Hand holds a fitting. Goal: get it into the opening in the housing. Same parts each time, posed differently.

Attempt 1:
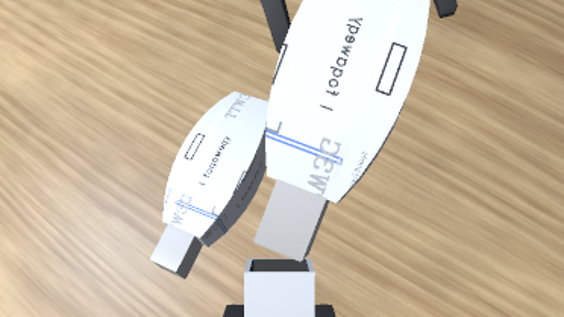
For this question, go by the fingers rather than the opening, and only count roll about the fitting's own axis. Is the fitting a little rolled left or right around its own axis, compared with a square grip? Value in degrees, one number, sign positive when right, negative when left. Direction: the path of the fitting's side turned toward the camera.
2
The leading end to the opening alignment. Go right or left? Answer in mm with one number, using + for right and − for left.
-1
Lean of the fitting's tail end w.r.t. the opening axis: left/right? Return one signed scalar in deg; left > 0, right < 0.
-21
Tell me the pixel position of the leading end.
[281, 249]
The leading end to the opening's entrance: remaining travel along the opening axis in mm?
3 mm

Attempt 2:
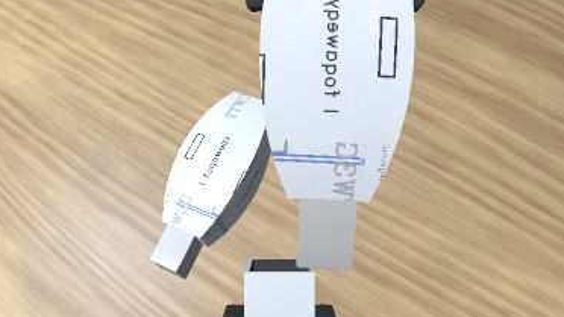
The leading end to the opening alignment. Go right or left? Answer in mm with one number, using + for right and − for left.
-11
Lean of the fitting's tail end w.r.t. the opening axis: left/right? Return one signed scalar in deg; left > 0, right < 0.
-2
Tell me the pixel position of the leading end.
[323, 259]
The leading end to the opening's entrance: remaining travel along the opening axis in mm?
2 mm

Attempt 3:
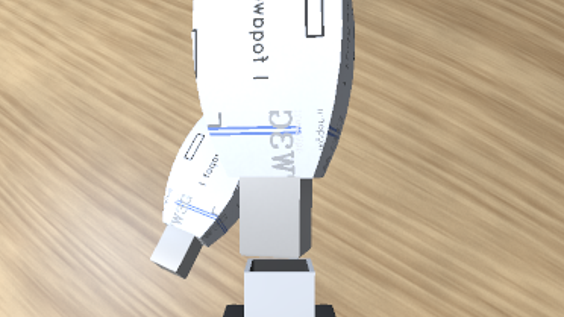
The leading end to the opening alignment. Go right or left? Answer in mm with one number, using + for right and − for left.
1
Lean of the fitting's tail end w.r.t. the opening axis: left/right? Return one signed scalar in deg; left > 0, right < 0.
0
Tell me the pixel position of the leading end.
[277, 252]
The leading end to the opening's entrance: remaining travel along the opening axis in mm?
5 mm

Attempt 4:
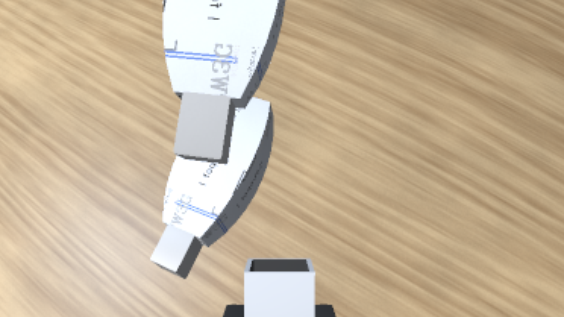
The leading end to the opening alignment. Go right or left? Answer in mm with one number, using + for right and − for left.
20
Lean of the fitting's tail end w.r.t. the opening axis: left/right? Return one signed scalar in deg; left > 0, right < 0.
-8
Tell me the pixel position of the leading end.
[201, 159]
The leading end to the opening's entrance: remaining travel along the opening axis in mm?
26 mm

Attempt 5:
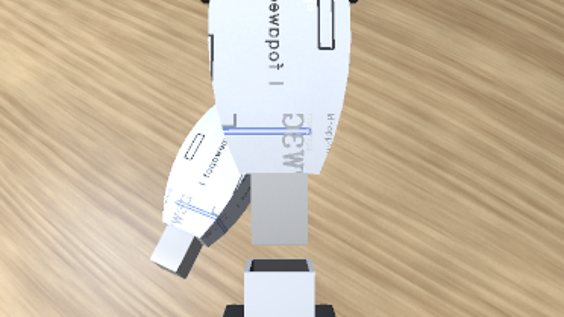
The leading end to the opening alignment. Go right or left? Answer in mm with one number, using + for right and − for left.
0
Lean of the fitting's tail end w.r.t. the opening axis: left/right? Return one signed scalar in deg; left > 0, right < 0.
0
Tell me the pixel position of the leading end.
[279, 241]
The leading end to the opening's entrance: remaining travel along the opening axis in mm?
6 mm

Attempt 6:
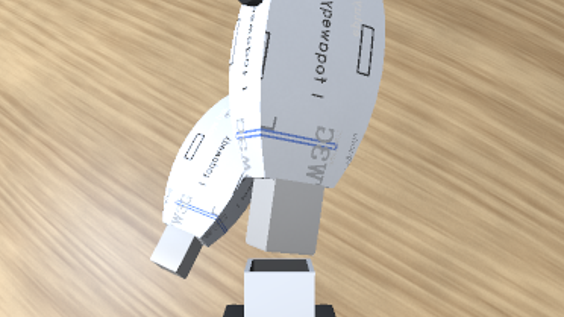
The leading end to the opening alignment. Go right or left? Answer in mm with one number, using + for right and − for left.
0
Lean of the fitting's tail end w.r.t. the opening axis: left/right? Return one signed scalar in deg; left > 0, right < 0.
-8
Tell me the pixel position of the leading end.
[279, 249]
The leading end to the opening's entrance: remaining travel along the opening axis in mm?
4 mm

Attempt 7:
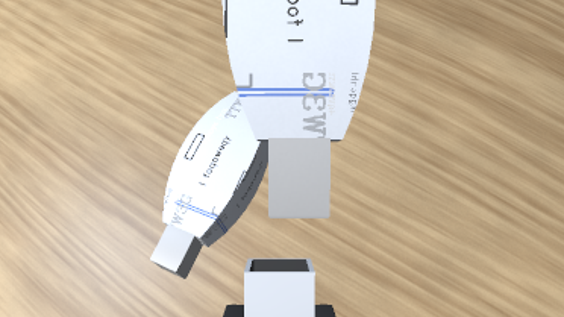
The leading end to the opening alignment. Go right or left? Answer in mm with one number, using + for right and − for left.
-5
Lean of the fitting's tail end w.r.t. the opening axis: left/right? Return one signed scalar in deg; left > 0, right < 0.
0
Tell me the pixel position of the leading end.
[299, 215]
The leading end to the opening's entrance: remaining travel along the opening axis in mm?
13 mm

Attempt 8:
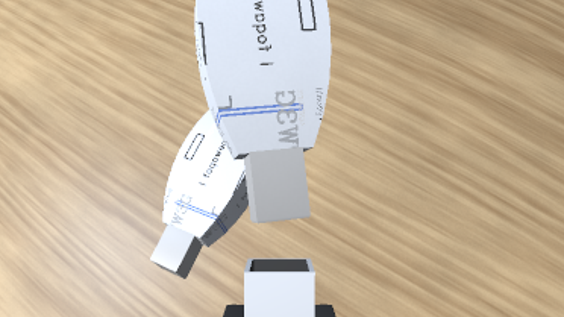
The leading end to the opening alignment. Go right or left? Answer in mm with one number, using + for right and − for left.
0
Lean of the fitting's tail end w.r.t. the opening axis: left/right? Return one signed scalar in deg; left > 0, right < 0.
6
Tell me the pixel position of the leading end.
[279, 219]
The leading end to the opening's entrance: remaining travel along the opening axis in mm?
11 mm
